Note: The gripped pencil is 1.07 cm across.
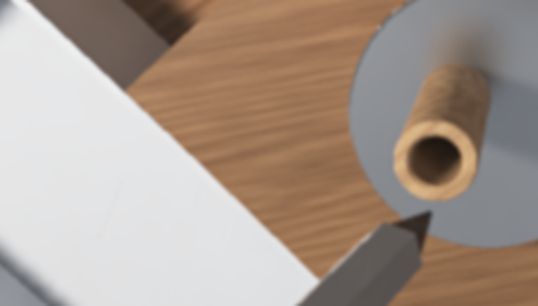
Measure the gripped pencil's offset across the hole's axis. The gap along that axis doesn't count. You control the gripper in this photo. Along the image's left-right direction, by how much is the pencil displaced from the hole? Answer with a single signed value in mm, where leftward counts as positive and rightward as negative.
-1.6 mm
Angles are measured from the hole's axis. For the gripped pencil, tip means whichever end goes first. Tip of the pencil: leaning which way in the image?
Right
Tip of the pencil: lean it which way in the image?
Left
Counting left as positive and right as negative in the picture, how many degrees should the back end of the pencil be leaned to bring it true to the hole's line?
-11°
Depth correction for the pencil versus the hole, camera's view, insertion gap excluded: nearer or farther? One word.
farther
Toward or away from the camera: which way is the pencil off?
Toward the camera
